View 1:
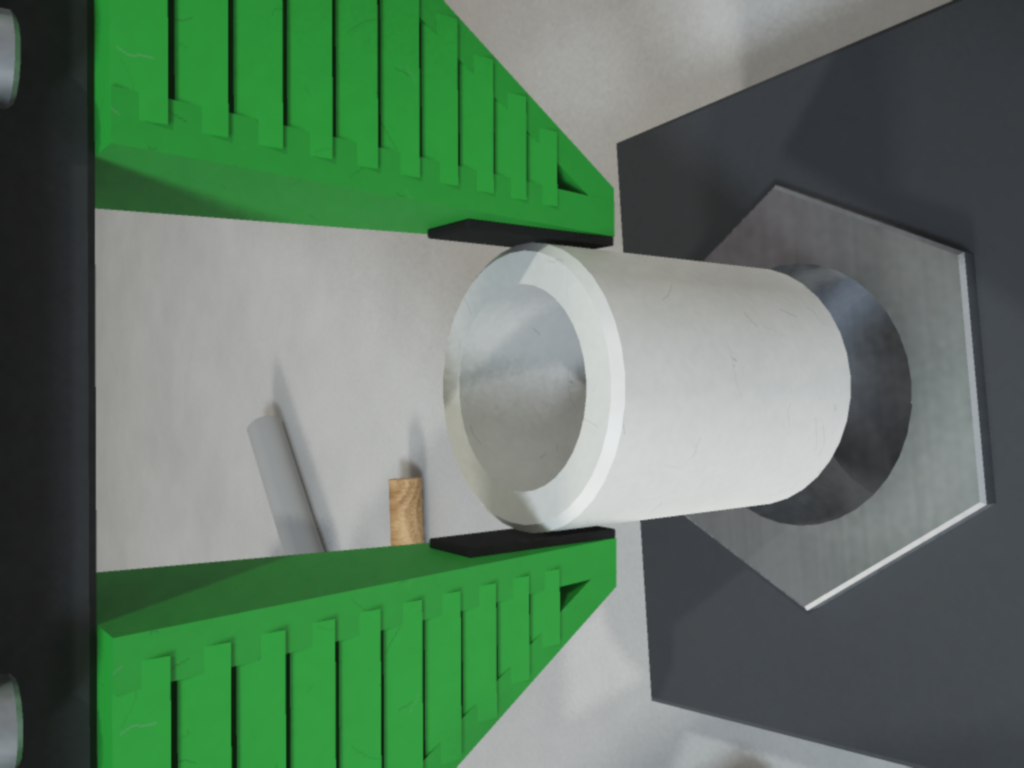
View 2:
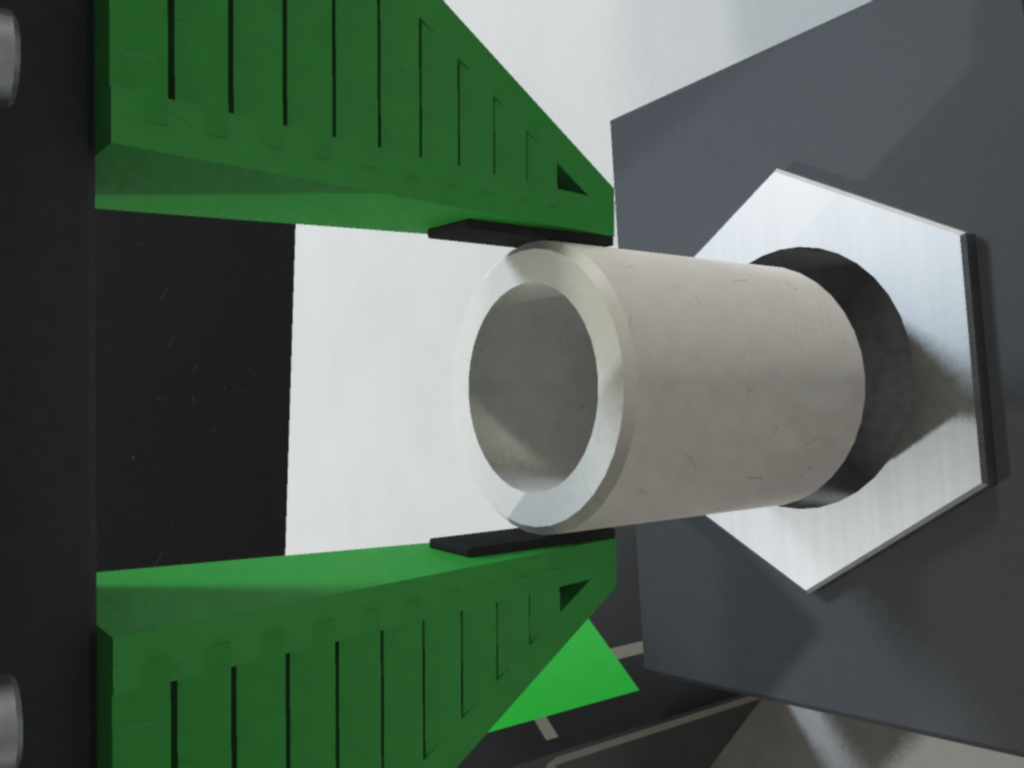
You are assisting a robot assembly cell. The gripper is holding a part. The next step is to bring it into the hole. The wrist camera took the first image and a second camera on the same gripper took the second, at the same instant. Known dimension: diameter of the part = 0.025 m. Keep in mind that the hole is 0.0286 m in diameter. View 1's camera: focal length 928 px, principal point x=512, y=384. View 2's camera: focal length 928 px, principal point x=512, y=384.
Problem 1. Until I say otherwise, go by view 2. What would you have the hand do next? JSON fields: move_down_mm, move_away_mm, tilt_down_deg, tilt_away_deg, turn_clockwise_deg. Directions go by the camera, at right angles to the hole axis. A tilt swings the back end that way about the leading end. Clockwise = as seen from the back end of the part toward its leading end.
{"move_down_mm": -0.9, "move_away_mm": 0.7, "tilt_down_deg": 0, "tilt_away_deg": 0, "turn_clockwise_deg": 0}
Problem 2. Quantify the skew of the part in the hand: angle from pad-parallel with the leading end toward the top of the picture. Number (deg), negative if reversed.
0.0
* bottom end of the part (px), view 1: x=745, y=386
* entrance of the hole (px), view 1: x=788, y=394
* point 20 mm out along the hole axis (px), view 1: x=660, y=396
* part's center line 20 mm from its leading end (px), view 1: x=606, y=387
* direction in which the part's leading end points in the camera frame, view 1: [0.80, 0.00, 0.60]
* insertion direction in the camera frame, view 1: [0.80, 0.00, 0.60]
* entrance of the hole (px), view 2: x=789, y=377
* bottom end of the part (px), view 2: x=757, y=386
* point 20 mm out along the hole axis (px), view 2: x=661, y=377
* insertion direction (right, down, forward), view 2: [0.80, 0.00, 0.60]
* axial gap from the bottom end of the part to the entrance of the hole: 0.0065 m
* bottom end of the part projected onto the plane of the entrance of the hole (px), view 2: x=795, y=386
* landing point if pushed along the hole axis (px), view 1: x=783, y=386
